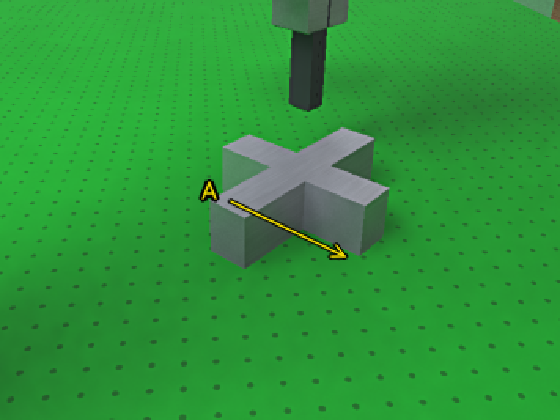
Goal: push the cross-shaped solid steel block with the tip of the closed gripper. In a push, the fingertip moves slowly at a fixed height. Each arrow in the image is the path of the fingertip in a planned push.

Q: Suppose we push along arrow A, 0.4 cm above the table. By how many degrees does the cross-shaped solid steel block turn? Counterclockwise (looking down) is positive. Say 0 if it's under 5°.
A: 50

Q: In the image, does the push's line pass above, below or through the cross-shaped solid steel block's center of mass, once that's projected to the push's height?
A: Below it

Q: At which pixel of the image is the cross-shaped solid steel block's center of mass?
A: (299, 190)

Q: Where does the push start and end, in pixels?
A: From (230, 201) to (344, 256)
